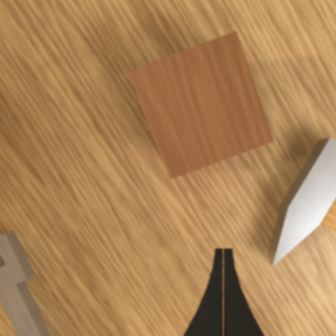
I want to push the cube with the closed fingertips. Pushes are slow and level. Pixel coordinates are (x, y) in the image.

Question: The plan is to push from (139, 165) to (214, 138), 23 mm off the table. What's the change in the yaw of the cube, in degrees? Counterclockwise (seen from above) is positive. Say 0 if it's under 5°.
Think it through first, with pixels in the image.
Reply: In the image, it goes mostly right.
The center of mass is at (205, 114).
The push's line passes below the center of mass.
Pushing right, below the center of mass, turns it counterclockwise.
Answer: 31
